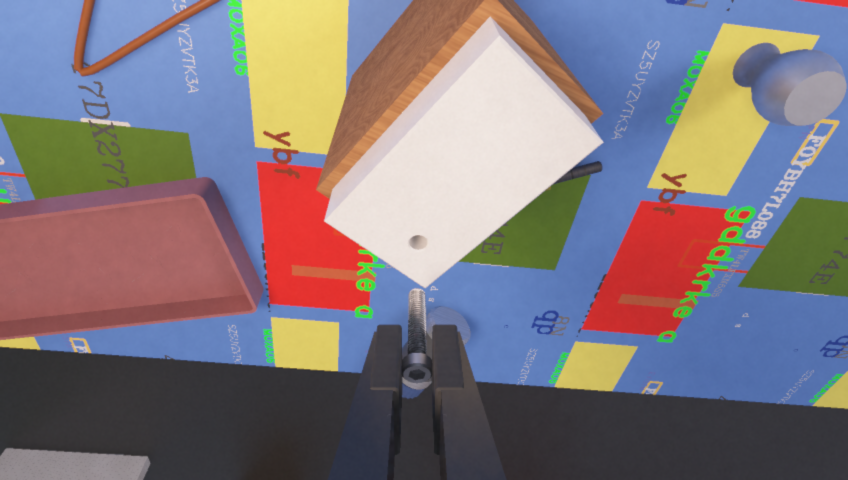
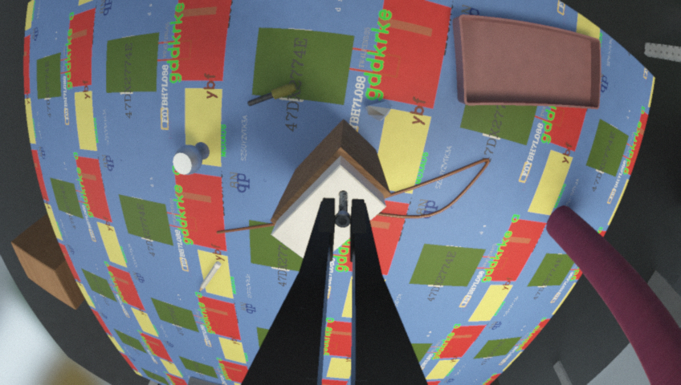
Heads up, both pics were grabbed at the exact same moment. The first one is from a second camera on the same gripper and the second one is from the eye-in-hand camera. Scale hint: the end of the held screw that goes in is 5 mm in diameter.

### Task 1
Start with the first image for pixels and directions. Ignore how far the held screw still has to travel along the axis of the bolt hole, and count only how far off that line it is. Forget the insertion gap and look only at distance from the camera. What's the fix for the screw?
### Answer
Move it toward the camera.
